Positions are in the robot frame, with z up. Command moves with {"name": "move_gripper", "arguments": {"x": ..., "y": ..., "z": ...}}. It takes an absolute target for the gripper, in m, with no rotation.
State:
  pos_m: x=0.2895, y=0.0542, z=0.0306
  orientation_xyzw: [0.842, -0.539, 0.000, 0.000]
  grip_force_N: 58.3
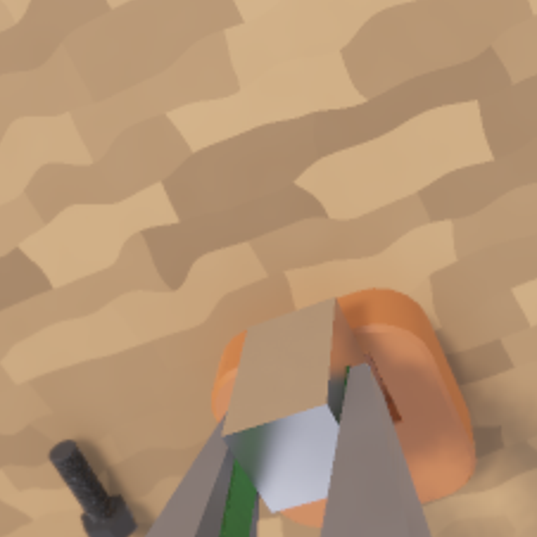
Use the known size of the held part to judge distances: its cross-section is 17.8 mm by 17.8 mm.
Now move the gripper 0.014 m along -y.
{"name": "move_gripper", "arguments": {"x": 0.2895, "y": 0.0402, "z": 0.0306}}
